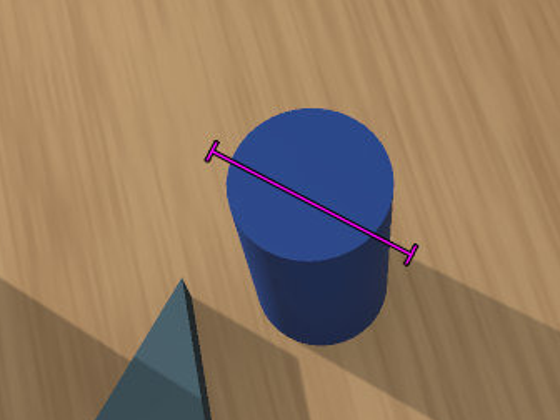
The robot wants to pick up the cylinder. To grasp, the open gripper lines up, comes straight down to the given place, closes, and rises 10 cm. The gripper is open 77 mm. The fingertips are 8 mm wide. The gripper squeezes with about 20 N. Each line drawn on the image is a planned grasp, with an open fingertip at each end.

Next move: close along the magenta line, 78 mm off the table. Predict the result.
It's held firmly, and lifts cleanly.
